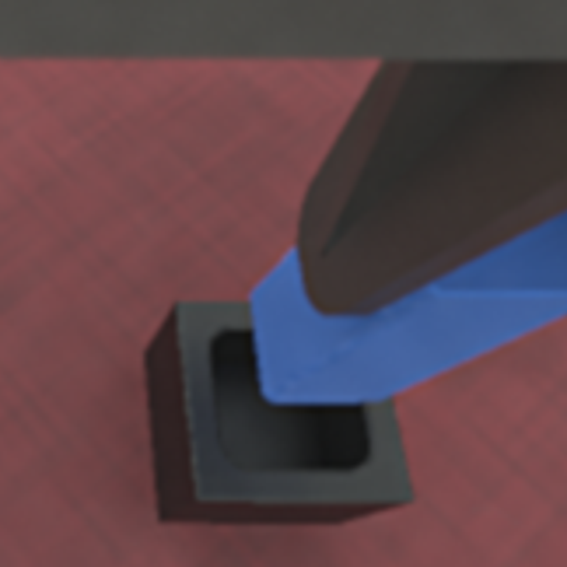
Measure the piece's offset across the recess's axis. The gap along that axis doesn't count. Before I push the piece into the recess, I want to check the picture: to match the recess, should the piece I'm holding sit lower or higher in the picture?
lower

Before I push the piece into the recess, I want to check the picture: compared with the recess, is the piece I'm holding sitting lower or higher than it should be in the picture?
higher
